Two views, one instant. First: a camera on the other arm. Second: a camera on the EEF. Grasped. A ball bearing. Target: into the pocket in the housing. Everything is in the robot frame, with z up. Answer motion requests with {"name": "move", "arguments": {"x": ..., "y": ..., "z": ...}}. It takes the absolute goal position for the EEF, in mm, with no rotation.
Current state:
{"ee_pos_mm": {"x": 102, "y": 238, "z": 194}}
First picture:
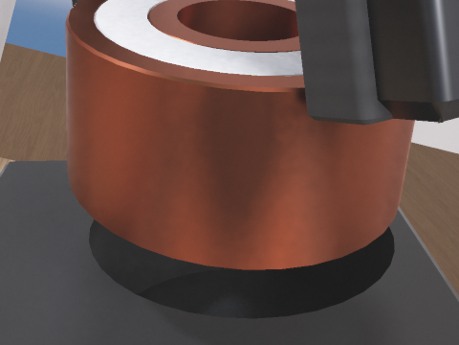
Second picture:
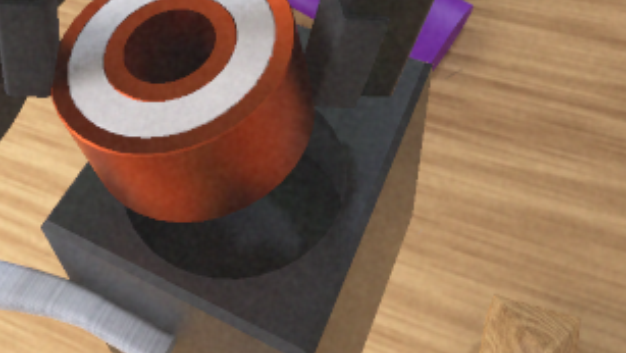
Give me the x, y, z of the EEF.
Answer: {"x": 102, "y": 238, "z": 194}
